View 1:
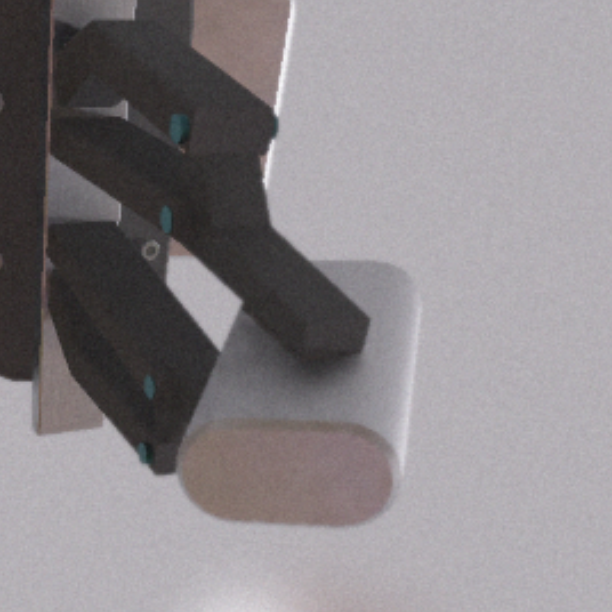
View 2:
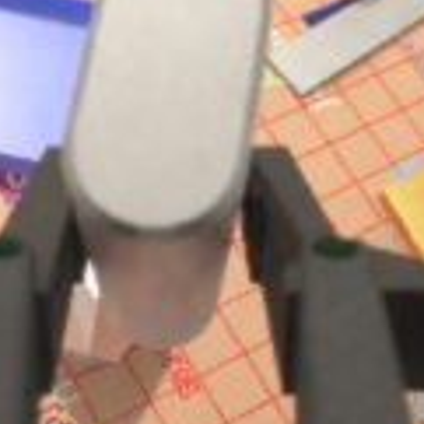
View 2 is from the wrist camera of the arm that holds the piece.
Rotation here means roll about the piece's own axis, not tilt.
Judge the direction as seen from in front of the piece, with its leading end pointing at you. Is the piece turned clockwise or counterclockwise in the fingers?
Counterclockwise

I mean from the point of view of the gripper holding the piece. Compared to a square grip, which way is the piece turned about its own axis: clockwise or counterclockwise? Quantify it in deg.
Clockwise, 10°

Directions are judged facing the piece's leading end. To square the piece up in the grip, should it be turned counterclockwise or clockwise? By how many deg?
Clockwise, 10°

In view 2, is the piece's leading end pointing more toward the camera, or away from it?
Away

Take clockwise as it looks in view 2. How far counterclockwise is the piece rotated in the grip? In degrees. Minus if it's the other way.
-10

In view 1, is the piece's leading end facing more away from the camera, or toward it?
Toward
